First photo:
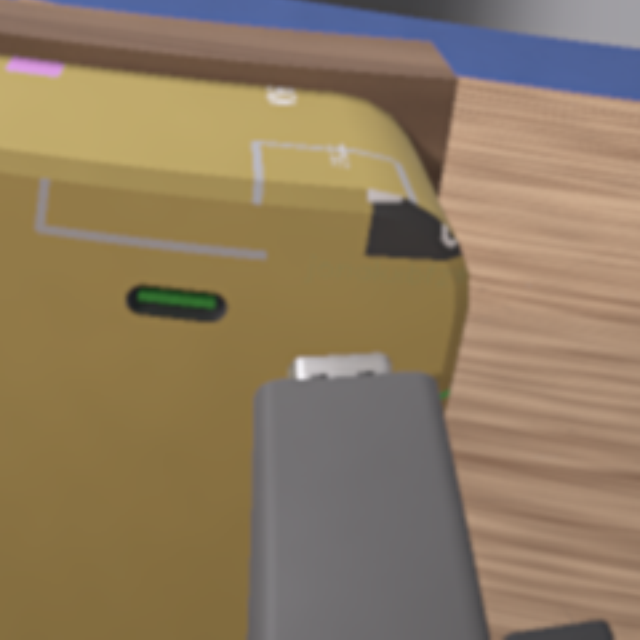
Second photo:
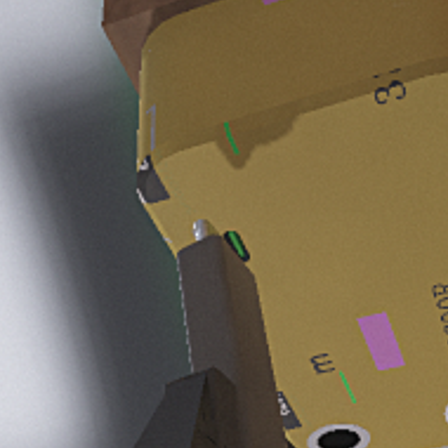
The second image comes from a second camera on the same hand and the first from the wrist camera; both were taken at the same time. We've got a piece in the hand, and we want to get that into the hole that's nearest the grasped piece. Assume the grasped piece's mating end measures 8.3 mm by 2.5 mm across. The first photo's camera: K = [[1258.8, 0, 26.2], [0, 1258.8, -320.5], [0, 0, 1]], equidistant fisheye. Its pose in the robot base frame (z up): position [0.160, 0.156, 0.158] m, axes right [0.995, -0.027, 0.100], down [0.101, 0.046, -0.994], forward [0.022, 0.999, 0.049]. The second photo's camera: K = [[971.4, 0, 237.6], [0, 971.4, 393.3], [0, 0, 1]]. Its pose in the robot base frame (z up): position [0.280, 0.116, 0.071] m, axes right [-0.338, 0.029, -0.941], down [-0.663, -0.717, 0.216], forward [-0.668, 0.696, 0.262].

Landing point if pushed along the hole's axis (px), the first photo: (331, 320)
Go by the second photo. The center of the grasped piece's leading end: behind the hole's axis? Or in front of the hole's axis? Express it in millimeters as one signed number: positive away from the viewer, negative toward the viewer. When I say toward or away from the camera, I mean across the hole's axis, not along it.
-12.9
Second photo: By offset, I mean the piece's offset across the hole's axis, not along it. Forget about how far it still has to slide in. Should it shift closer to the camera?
No
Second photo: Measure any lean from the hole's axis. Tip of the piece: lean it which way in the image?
Right
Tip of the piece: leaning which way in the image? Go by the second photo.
Left
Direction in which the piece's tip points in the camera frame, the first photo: [0.17, -0.04, 0.99]
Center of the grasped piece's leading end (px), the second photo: (211, 233)
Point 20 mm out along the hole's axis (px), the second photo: (240, 334)
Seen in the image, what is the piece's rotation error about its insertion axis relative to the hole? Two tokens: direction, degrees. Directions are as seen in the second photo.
anticlockwise 9
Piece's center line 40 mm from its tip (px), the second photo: (244, 435)
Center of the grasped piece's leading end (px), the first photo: (339, 366)
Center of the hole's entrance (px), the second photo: (236, 247)
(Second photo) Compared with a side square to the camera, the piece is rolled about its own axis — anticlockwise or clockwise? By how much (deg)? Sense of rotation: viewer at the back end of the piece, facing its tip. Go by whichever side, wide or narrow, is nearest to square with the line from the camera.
Anticlockwise, 24 deg
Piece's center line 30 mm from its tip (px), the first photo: (362, 621)
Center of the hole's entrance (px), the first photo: (176, 303)
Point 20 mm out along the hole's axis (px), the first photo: (164, 414)
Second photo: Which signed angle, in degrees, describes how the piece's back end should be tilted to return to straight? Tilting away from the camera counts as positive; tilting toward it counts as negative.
+2°
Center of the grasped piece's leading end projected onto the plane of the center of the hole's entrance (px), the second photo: (210, 195)
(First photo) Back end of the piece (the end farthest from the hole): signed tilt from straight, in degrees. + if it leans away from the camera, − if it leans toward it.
6°
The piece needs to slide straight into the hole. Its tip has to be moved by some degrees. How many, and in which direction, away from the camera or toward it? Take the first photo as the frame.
6 degrees, away from the camera.
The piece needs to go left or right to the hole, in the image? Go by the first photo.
Left
